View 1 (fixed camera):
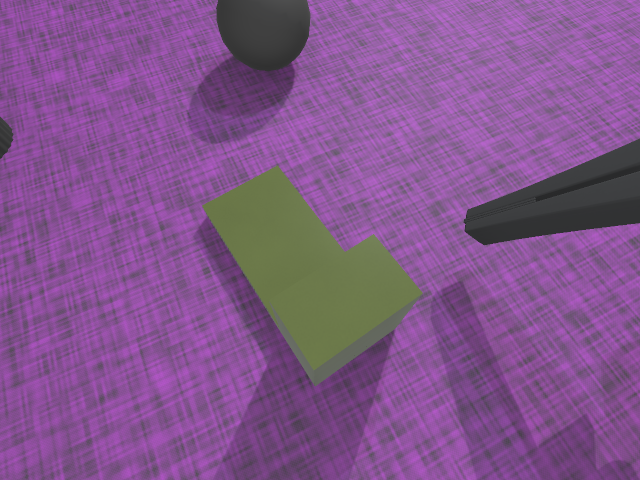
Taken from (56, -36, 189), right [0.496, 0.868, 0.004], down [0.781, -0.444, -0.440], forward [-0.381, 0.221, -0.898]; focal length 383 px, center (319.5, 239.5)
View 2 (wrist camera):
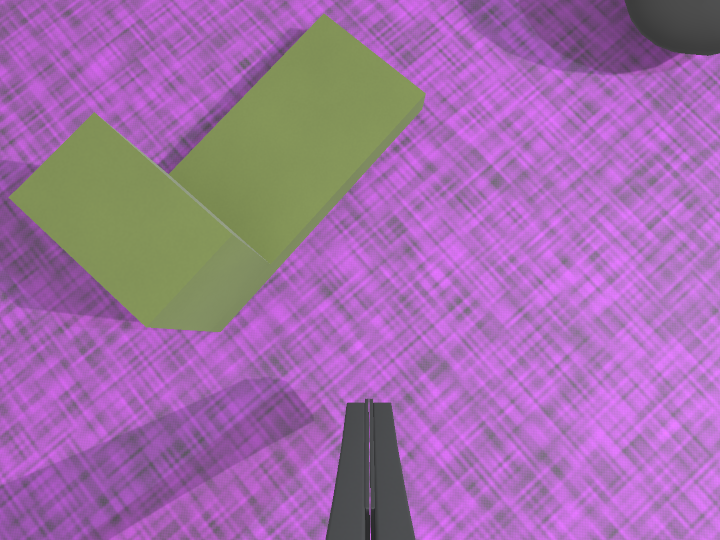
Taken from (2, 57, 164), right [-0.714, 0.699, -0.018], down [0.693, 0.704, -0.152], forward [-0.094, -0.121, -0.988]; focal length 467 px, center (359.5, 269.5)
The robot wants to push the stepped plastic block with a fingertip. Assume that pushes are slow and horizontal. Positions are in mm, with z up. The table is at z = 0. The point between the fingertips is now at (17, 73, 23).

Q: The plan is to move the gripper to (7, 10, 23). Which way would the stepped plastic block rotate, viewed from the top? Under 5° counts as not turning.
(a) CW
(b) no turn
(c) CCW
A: b

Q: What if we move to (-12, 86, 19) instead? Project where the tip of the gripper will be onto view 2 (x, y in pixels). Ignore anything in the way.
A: (466, 376)
